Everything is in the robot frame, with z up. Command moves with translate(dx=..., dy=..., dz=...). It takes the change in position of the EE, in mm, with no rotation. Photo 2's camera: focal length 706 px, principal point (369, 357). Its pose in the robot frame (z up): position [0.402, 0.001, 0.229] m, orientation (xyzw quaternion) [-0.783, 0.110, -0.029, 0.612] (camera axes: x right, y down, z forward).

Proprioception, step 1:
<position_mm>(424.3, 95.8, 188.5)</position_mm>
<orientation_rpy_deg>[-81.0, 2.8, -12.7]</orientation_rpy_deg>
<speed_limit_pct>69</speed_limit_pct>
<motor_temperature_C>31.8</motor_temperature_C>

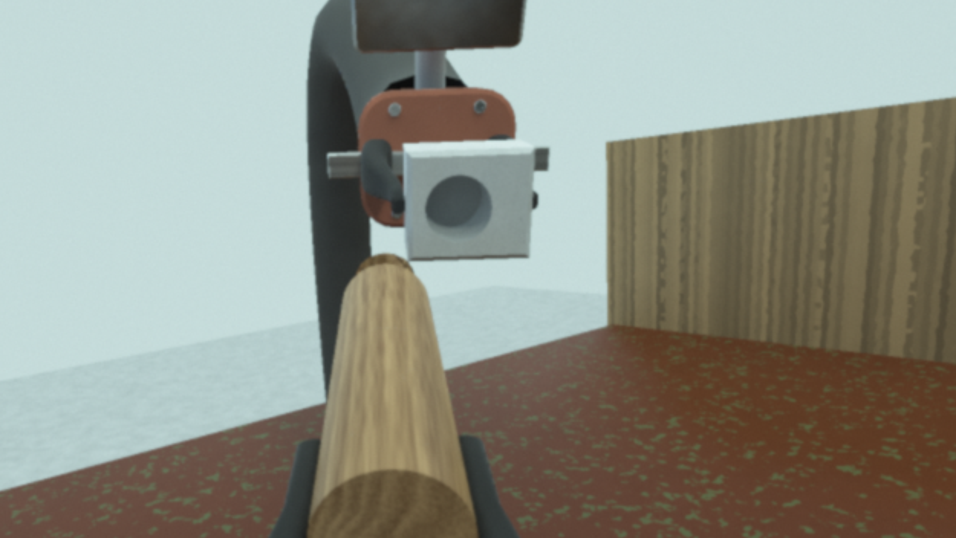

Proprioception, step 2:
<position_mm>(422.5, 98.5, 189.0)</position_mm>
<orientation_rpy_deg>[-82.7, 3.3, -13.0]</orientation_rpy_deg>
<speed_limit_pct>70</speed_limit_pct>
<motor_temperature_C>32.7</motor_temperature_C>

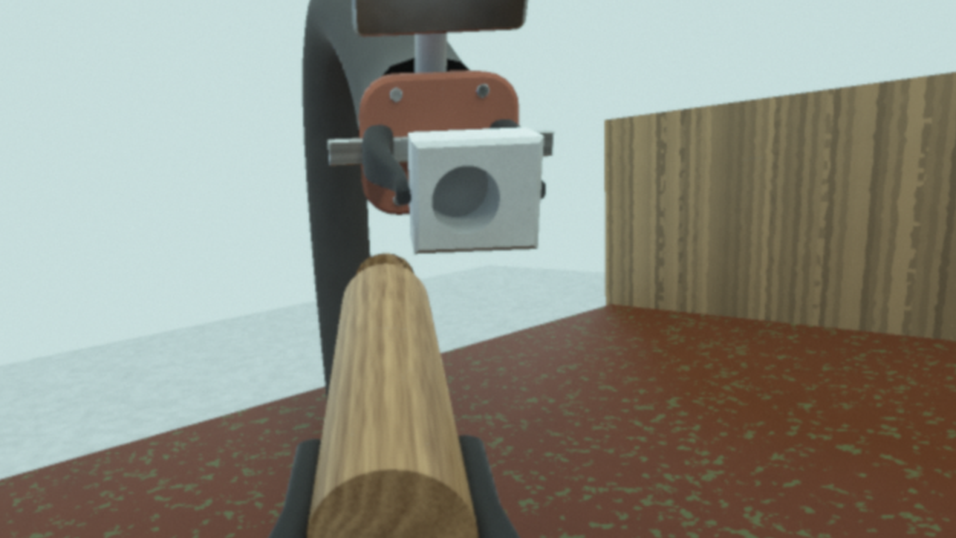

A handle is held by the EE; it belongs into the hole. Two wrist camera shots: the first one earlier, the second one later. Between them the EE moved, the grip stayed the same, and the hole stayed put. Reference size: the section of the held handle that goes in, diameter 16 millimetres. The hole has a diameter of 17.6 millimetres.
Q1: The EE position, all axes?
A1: (422.5, 98.5, 189.0)
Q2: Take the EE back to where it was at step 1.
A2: translate(dx=1.8, dy=-2.7, dz=-0.5)
